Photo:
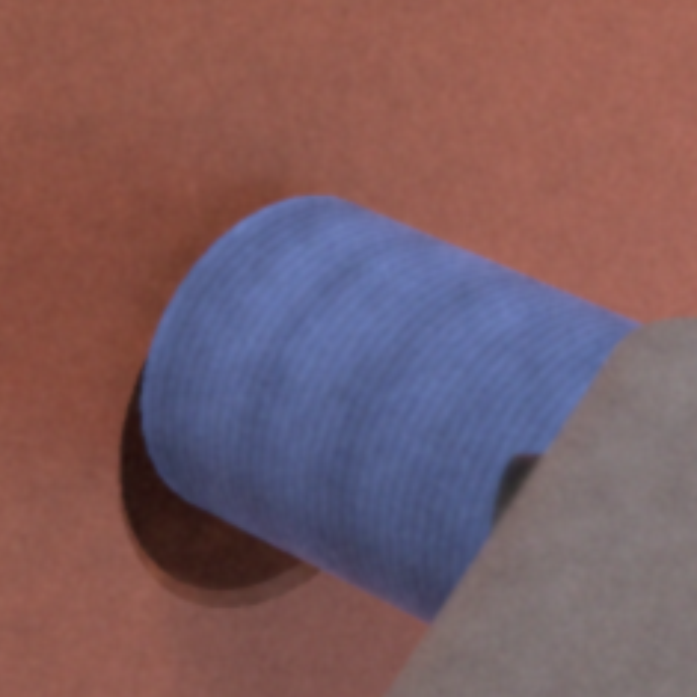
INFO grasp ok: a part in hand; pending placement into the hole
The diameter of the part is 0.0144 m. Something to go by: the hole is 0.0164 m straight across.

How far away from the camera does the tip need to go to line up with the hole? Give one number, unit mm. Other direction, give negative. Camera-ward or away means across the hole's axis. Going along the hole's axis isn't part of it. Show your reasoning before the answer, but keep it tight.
Tip at (280, 353), hole at (283, 416)
Gap along the axis ≈ 0.7 mm
Pushed straight in, it lands at (269, 349)
Its miss has a component of 39.5 px closer to the camera
Scale that way ≈ 16.1 px/mm
Offset = 39.5 / 16.1 = 2.5 mm
Final answer: 2.5

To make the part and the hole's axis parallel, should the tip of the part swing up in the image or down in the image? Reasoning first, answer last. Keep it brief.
Tip at (280, 353)
10 mm back along its center line: (450, 432)
If it were straight, that would be at (453, 417)
The difference has a component of 16.0 px down in the image
At about 24.48 px/mm, that's 16.0 / 24.48 = 0.7 mm
Its rear end leans asin(0.7 / 10) = 4° that way, so its tip points up in the image
Final answer: Down

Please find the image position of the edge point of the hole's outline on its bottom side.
(207, 592)

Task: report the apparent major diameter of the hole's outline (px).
377 px

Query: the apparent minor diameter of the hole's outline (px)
257 px

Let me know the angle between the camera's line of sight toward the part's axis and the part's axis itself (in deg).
49°

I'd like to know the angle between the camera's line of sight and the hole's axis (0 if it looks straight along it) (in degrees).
48°
